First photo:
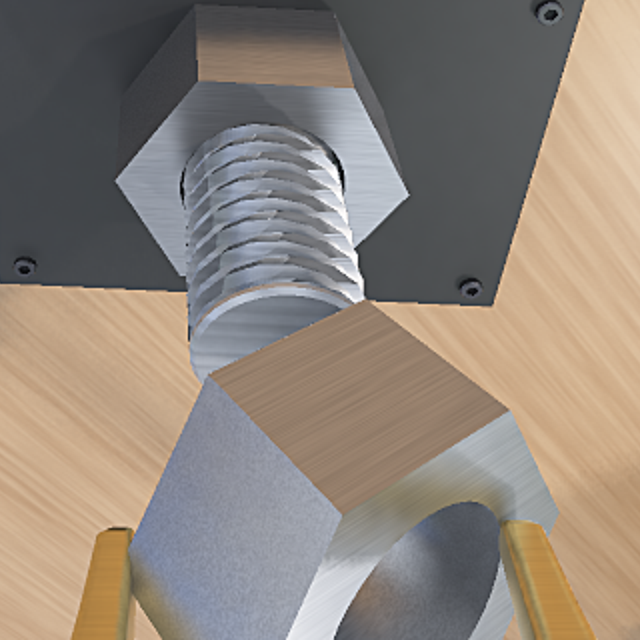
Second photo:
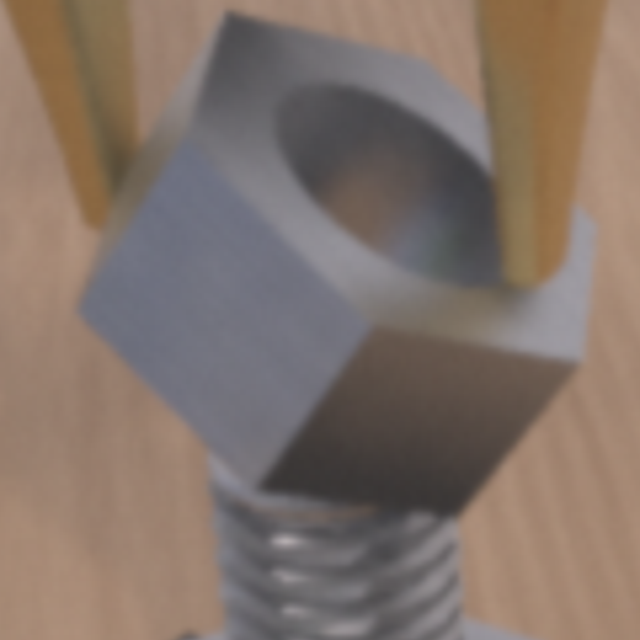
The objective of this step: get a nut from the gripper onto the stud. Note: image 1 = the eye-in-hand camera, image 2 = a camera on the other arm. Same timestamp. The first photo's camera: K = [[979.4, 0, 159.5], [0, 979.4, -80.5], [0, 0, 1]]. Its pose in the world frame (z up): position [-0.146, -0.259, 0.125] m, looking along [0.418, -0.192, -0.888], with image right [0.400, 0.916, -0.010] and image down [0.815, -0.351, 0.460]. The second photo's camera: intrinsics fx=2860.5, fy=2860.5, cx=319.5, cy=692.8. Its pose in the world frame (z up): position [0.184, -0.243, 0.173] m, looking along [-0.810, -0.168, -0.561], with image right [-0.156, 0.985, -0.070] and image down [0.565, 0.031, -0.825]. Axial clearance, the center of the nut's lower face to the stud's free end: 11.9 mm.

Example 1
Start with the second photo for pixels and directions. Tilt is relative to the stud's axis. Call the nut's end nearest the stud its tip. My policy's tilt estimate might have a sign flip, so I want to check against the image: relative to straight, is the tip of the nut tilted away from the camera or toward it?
The tip is tilted away from the camera.

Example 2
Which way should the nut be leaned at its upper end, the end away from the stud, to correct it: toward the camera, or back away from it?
Back away from it

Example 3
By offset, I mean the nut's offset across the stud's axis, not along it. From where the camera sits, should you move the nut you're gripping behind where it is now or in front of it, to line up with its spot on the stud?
Behind

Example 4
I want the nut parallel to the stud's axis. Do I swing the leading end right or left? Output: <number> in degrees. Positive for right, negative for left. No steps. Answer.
+33
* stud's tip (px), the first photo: (282, 357)
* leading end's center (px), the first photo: (283, 473)
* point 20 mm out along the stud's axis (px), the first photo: (301, 520)
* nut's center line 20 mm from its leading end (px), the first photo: (413, 614)
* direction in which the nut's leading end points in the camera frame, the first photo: [-0.54, -0.23, 0.81]
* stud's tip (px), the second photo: (330, 443)
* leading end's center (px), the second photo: (285, 348)
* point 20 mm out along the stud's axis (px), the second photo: (315, 247)
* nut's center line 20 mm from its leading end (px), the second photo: (399, 186)
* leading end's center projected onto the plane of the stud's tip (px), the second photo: (295, 464)
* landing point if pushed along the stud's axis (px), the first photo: (273, 382)
